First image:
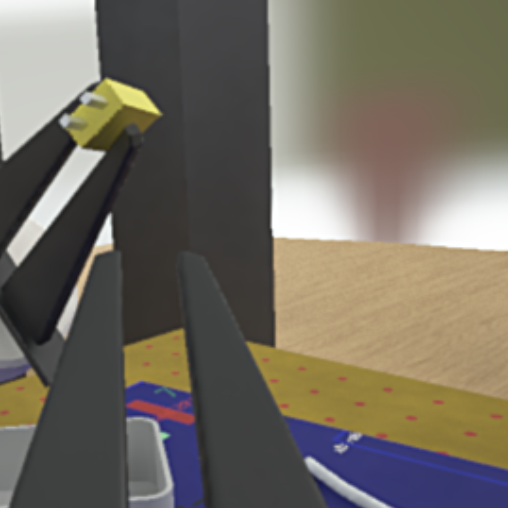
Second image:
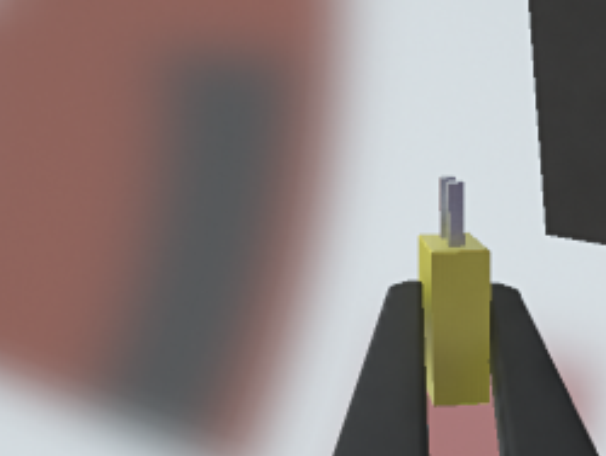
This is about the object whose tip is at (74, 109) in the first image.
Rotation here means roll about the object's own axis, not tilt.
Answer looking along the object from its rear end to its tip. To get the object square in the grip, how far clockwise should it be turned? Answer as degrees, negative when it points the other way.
-4

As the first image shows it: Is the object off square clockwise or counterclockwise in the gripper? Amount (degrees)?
Counterclockwise, 4°
